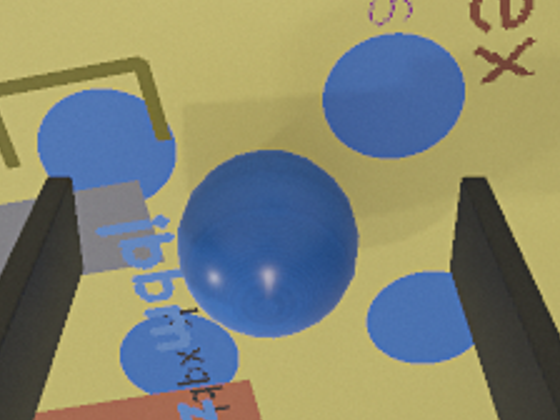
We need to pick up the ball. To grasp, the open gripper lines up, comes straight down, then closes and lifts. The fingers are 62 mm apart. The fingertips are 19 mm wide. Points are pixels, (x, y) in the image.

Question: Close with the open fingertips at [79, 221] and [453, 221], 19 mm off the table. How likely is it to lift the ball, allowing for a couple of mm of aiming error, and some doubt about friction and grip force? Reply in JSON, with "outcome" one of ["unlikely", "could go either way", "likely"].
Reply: {"outcome": "could go either way"}
